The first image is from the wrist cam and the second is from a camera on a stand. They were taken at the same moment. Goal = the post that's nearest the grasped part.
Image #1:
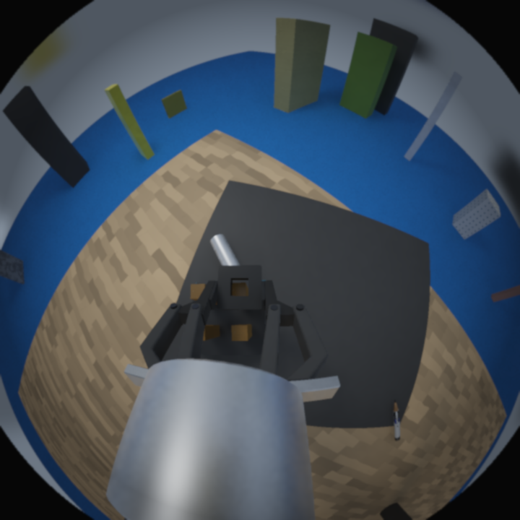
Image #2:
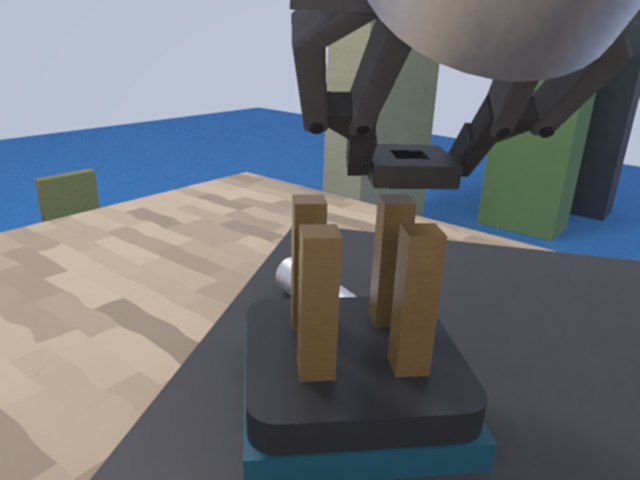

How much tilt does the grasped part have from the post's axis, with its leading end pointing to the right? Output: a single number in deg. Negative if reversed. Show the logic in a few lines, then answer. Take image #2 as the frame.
Leading end at (407, 176)
10 mm back along its center line: (409, 151)
If it were straight, that would be at (409, 150)
The difference has a component of 0.3 px to the right
At about 2.63 px/mm, that's 0.3 / 2.63 = 0.1 mm
Its rear end leans asin(0.1 / 10) = 1° that way, so its leading end points to the left
Answer: -1

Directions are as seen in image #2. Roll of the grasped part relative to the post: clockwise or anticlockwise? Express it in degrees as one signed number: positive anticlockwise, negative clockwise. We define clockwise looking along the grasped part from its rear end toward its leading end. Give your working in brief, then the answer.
Across its leading end, its midline runs from (366, 175) to (447, 176)
Matched to the post, that would run from (366, 176) to (446, 176)
So it's rolled about 2° clockwise
Answer: -2
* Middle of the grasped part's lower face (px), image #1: (240, 288)
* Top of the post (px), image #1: (238, 290)
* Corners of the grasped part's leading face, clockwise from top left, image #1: (220, 268), (261, 267), (262, 309), (219, 309)
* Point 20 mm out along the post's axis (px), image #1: (234, 285)
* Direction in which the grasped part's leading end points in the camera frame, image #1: [0.01, 0.28, 0.96]
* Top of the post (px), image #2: (396, 198)
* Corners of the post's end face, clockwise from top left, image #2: (377, 194), (407, 193), (416, 203), (385, 203)
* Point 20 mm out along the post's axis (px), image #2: (401, 148)
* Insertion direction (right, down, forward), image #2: [-0.03, 0.93, 0.37]
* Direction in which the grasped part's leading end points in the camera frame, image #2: [-0.04, 0.91, 0.40]
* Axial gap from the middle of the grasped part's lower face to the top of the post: 9.3 mm
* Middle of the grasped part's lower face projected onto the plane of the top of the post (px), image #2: (404, 198)
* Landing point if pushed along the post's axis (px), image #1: (242, 290)
